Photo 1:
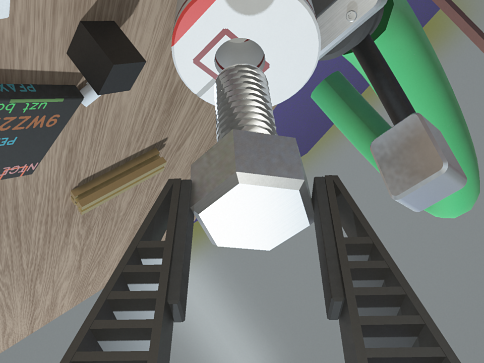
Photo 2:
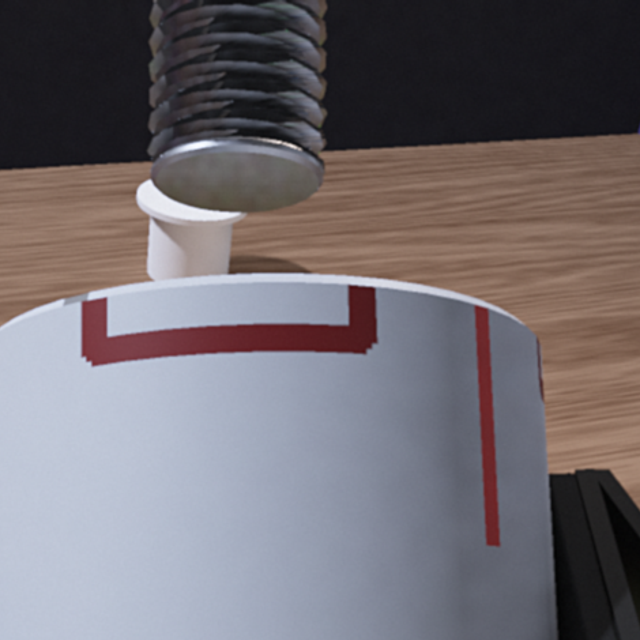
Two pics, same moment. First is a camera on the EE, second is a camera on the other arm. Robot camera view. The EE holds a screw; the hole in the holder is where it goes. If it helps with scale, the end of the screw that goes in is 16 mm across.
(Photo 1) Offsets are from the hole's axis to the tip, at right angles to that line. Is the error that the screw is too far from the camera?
No

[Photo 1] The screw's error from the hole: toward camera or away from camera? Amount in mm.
Toward camera, 3 mm.

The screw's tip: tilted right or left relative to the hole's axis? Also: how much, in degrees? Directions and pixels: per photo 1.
left, 2°

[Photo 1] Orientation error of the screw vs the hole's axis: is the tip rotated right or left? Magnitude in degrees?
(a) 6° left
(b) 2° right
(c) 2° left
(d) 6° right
c
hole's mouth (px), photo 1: (239, 60)
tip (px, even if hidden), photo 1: (241, 85)
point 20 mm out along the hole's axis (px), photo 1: (241, 99)
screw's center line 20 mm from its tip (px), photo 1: (246, 130)
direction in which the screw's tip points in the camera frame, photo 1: [-0.07, -0.73, 0.68]
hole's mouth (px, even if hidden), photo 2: (218, 361)
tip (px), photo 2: (236, 184)
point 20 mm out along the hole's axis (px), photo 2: (215, 139)
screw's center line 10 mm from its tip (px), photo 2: (237, 77)
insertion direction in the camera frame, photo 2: [0.02, 0.99, -0.16]
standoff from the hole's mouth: 17 mm
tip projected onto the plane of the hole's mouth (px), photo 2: (240, 366)
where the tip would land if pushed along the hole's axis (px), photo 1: (239, 53)

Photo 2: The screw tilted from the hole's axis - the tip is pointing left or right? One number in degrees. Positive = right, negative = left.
-1

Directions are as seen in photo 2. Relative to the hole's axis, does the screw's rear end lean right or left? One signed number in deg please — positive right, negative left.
1
